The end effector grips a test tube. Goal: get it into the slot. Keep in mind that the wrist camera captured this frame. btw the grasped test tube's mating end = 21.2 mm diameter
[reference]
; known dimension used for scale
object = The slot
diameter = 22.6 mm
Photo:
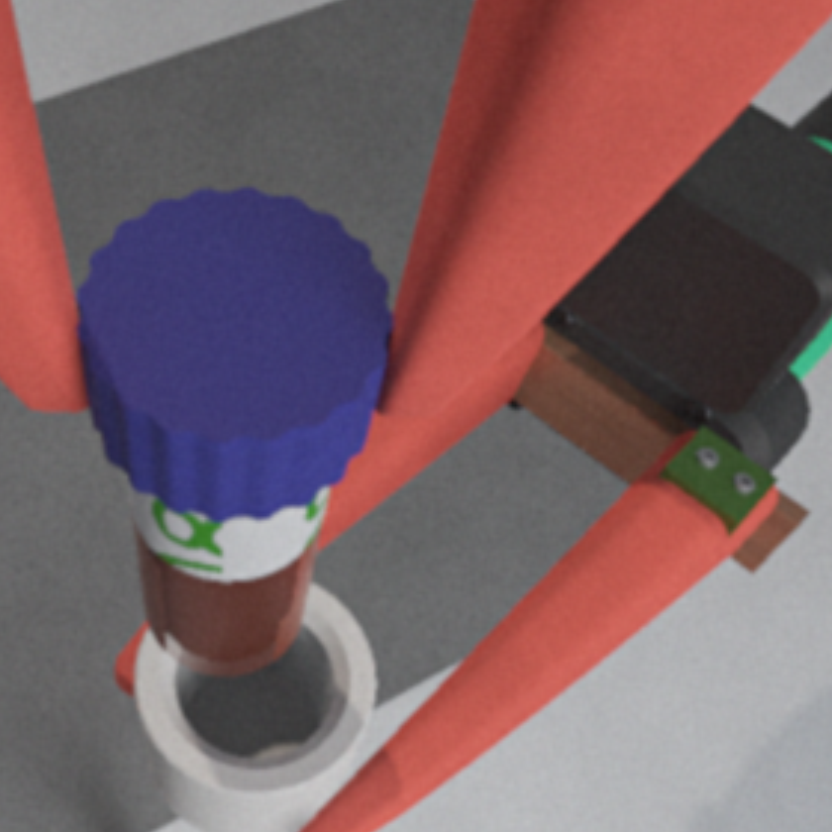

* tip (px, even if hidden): x=224, y=602
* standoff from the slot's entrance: 11.3 mm
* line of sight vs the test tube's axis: 24 degrees
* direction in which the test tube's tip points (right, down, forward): [-0.02, 0.43, 0.90]

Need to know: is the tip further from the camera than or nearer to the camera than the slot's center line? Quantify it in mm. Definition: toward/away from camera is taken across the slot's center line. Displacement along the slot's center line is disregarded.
5.7 mm further
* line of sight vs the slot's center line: 20 degrees
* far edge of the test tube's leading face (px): x=228, y=538
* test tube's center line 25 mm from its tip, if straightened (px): x=226, y=513
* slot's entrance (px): x=255, y=675

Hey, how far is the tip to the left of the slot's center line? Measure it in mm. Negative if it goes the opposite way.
4.7

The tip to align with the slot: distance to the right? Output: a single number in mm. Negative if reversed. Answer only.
4.7
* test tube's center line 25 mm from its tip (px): x=227, y=512
